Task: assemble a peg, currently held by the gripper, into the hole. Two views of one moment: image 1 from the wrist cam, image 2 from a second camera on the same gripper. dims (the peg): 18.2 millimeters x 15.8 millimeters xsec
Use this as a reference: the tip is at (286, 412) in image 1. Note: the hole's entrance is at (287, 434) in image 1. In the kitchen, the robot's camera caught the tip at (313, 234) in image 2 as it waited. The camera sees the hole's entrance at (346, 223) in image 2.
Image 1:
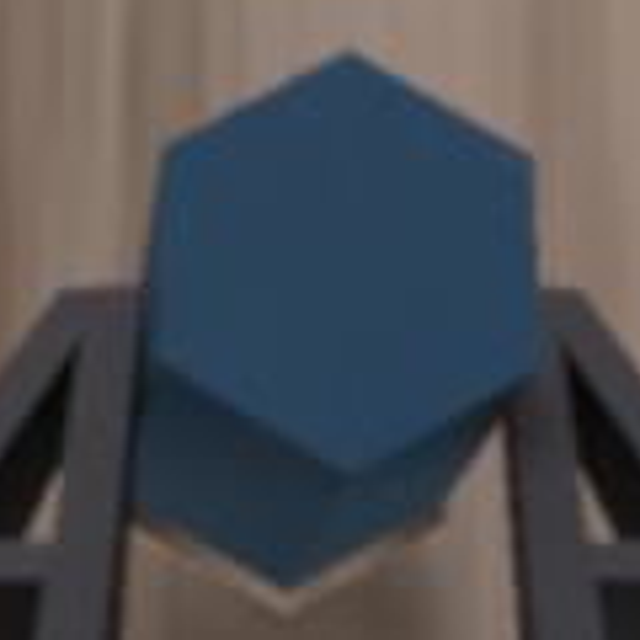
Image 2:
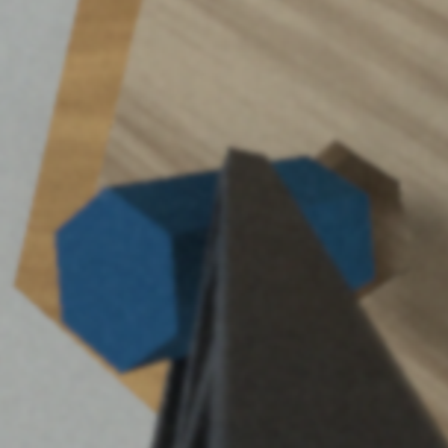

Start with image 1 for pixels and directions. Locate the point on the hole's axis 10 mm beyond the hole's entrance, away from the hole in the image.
(285, 390)
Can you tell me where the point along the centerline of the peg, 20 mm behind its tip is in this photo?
(323, 321)
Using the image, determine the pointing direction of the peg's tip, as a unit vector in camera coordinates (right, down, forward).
[-0.09, 0.34, 0.94]
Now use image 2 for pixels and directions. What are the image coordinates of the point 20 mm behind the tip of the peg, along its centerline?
(194, 262)
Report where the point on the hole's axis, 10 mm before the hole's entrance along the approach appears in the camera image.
(289, 241)
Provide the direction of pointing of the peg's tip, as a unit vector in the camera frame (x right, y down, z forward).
[0.66, -0.06, 0.75]
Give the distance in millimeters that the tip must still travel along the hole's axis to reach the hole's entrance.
6.0 mm
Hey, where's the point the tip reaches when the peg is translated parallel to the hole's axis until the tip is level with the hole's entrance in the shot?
(347, 223)
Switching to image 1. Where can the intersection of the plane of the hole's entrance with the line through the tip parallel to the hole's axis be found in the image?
(287, 438)
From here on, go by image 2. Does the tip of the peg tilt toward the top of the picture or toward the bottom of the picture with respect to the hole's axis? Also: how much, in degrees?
3° down
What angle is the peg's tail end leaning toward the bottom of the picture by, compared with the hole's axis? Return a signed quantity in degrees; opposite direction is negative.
-3
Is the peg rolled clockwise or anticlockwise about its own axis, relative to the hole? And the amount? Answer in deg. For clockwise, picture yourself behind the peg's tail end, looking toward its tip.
0°
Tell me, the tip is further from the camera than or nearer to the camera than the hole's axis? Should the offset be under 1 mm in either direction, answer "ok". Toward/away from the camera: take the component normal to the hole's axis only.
ok
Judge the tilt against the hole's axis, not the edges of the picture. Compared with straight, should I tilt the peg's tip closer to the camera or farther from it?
Closer to the camera.
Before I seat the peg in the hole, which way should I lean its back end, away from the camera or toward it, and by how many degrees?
Away from the camera, by 4 degrees.
